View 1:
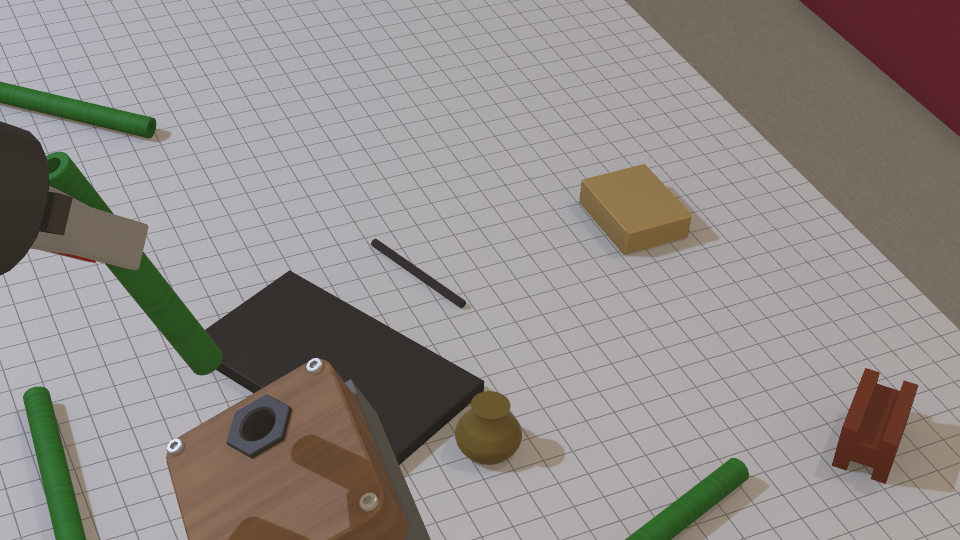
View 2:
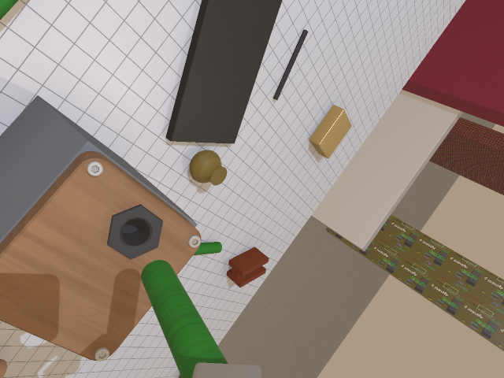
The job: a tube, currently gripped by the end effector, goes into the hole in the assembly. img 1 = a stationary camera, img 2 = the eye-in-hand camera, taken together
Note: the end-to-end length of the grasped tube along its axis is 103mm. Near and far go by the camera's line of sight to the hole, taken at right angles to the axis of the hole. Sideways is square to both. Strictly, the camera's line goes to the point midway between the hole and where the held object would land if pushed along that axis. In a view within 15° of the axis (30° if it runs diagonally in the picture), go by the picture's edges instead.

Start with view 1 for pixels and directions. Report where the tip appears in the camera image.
[207, 361]

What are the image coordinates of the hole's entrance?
[257, 423]

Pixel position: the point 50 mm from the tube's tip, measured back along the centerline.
[136, 273]

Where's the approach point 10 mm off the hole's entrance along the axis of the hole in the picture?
[244, 408]

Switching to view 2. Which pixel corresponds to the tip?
[157, 274]

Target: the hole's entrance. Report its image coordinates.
[136, 233]

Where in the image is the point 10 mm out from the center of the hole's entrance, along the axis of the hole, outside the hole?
[140, 240]

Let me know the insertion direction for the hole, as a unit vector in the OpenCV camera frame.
[-0.45, -0.24, 0.86]

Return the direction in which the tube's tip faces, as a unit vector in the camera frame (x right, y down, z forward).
[-0.45, -0.29, 0.85]

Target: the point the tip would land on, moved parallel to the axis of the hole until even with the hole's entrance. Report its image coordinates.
[136, 237]

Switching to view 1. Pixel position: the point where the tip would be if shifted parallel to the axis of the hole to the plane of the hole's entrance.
[262, 424]

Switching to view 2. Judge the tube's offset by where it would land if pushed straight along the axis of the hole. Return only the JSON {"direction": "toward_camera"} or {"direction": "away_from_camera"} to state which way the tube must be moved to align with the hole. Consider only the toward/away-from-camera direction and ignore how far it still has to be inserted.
{"direction": "toward_camera"}

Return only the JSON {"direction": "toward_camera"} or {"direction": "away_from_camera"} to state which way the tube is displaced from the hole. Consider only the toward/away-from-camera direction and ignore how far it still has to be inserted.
{"direction": "away_from_camera"}

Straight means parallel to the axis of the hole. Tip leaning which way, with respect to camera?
Toward the camera.

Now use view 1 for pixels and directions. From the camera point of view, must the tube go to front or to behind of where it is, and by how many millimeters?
To behind, 1.7 mm

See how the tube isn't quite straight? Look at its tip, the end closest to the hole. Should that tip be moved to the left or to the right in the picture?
Right

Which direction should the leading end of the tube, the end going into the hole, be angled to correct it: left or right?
right
